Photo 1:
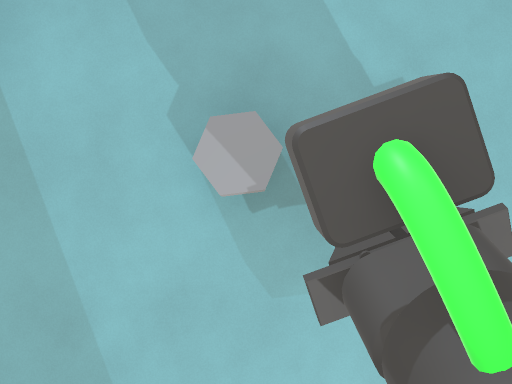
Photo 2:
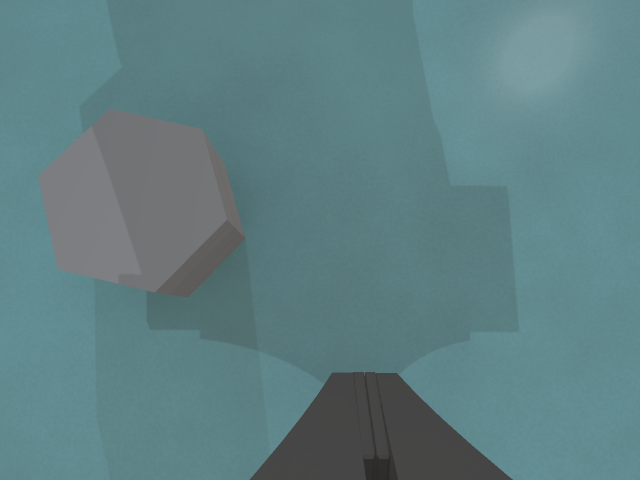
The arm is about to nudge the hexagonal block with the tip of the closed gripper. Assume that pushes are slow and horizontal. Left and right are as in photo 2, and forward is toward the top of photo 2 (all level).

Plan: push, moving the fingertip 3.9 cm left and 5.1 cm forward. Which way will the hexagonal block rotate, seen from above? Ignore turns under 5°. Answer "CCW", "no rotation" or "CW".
CCW
